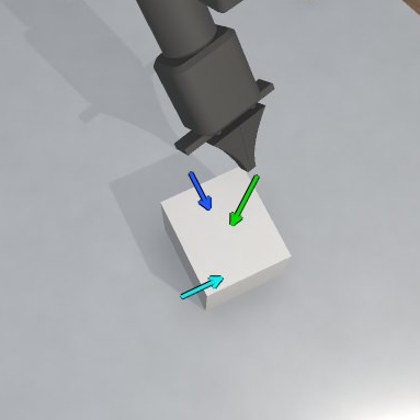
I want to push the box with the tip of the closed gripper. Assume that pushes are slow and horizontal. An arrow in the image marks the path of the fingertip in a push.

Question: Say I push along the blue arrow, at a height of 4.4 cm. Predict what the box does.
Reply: It slides along with almost no turn.
